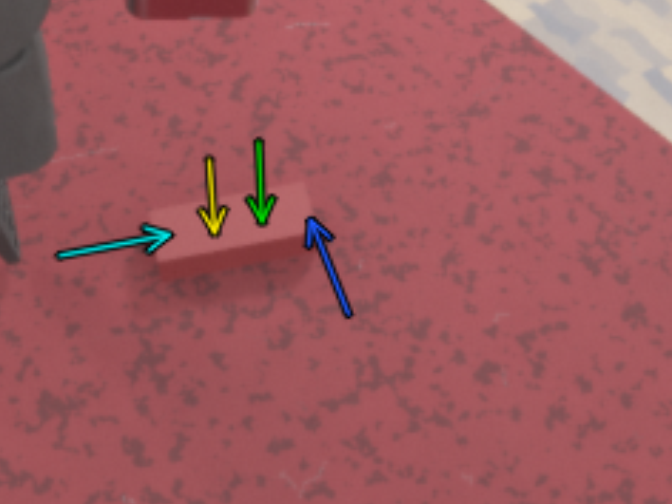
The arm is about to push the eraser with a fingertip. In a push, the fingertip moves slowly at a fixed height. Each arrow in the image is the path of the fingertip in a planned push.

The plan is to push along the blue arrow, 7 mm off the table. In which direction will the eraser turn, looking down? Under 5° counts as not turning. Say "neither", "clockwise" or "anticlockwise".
anticlockwise
